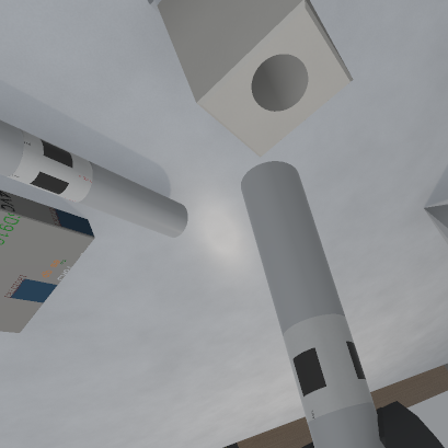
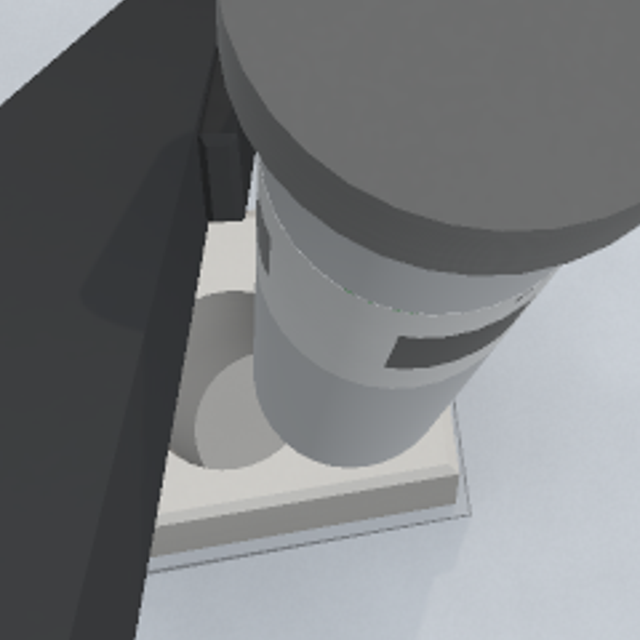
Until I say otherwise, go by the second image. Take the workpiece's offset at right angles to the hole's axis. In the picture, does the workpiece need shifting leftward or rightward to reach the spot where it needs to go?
It needs shifting leftward.

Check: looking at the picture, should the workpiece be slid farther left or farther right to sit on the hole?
Farther left

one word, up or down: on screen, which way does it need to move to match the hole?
up

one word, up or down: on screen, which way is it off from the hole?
down

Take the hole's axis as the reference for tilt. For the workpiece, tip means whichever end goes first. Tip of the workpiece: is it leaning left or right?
Left.
